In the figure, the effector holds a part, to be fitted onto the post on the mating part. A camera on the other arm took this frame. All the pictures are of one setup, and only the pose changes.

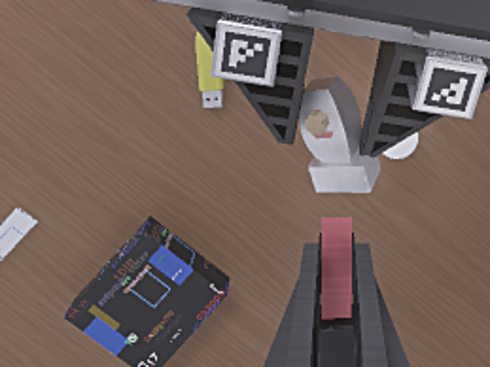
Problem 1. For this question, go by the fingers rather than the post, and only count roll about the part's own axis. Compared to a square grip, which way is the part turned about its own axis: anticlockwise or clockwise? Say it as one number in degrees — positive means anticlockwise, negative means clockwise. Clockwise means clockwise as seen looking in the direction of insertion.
-24
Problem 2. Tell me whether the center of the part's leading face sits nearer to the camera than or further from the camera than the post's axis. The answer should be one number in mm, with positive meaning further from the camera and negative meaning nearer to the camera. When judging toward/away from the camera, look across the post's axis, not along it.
4.9
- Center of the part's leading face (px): (348, 180)

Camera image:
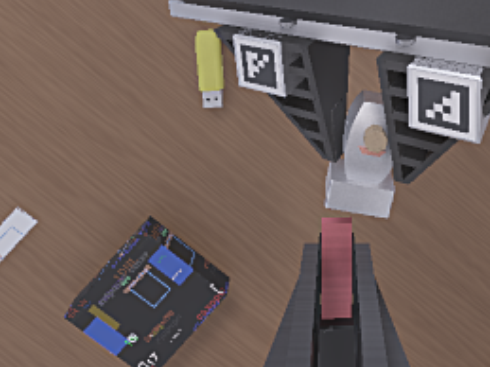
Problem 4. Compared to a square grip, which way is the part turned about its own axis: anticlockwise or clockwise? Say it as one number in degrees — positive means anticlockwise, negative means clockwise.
30
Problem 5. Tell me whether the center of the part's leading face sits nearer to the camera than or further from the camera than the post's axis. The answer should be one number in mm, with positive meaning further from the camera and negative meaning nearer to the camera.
-2.5
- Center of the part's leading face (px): (355, 200)

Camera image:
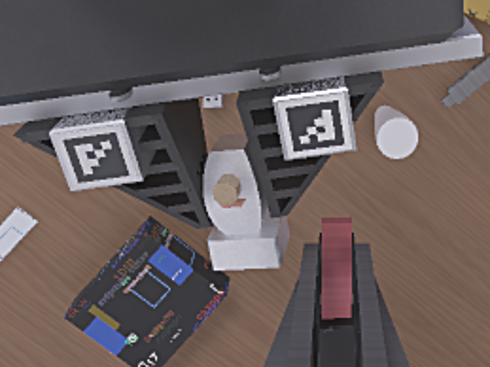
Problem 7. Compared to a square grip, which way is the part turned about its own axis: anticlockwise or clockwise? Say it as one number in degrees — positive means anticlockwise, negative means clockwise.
-7
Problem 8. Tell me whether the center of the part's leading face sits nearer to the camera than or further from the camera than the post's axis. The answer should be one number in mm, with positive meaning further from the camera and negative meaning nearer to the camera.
-13.6
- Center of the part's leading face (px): (252, 252)

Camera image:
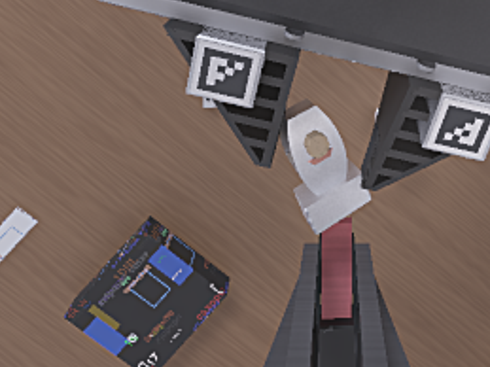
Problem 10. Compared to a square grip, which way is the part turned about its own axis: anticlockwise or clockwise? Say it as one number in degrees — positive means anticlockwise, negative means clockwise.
21
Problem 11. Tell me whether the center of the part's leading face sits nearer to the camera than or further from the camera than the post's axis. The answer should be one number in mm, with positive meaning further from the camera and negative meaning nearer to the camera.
-4.2
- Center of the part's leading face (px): (337, 207)

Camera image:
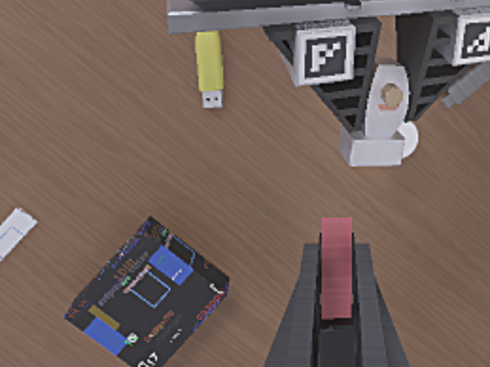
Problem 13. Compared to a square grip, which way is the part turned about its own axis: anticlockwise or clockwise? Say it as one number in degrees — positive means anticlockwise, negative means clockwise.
0
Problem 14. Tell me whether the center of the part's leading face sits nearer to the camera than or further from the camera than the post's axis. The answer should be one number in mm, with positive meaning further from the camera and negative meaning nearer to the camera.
15.4
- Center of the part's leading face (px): (368, 156)

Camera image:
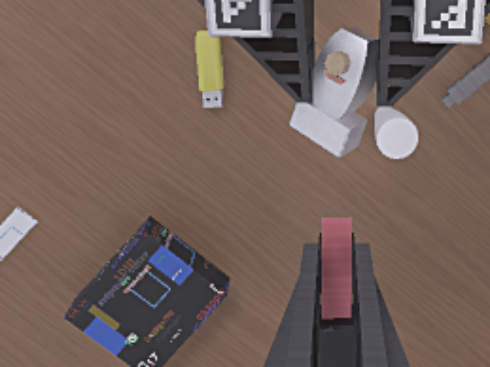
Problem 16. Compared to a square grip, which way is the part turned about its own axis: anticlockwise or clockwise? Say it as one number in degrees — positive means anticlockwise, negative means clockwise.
-26
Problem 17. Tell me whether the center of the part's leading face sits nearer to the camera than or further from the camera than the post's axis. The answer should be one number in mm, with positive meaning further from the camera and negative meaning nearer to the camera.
-0.1
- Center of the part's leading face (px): (323, 135)

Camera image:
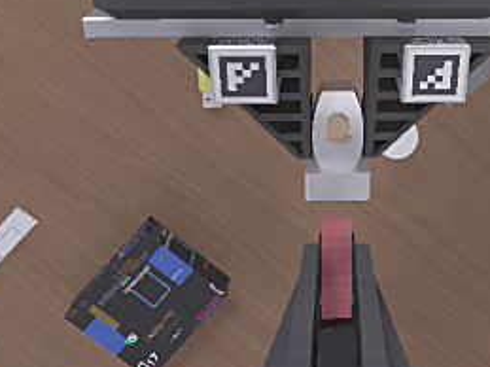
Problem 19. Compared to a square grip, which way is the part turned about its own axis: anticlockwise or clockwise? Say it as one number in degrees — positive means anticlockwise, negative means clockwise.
0
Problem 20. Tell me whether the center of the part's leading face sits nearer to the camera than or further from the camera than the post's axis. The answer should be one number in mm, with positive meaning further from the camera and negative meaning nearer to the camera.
0.0
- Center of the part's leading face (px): (337, 188)

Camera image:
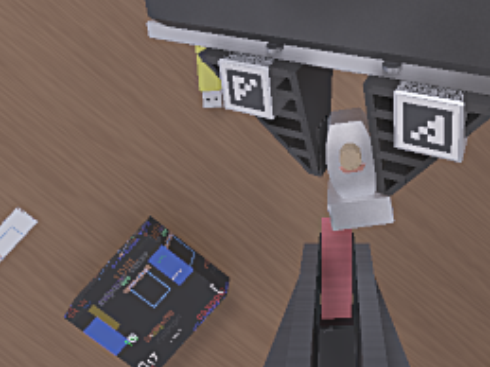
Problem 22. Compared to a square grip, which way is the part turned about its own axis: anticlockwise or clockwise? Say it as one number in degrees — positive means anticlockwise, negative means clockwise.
23
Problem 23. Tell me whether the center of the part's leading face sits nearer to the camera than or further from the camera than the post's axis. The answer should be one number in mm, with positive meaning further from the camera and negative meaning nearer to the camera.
1.1
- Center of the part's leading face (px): (362, 213)
